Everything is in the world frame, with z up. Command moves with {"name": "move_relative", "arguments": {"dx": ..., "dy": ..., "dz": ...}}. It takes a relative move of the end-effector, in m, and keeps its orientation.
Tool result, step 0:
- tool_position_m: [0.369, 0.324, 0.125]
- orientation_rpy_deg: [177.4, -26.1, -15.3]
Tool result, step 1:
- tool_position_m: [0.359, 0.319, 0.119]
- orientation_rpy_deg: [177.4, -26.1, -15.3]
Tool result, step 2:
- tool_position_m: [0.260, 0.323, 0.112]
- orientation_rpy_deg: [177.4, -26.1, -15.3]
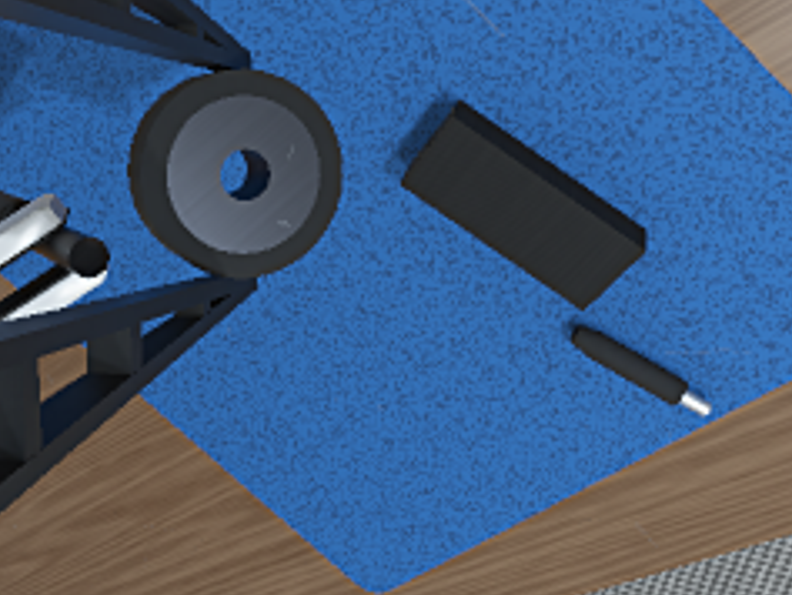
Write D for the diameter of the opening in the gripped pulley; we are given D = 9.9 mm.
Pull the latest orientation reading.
[177.4, -26.1, -15.3]
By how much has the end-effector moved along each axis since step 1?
[-0.099, 0.004, -0.007]
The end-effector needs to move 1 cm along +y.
{"name": "move_relative", "arguments": {"dx": 0.000, "dy": 0.010, "dz": 0.000}}
